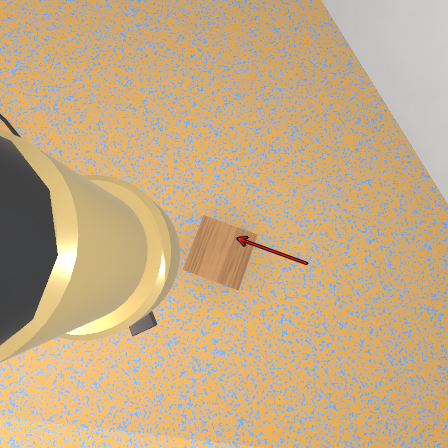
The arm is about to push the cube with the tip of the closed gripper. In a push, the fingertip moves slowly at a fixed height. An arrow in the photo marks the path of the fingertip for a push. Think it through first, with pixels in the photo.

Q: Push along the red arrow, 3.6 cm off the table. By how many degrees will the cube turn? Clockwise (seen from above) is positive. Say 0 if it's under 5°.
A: Center of mass: (220, 253)
Path: (306, 263) to (238, 238)
Looking along the push, its line passes 1.4 cm right of the center of mass.
Pushing on the right turns it counterclockwise.
Answer: -31
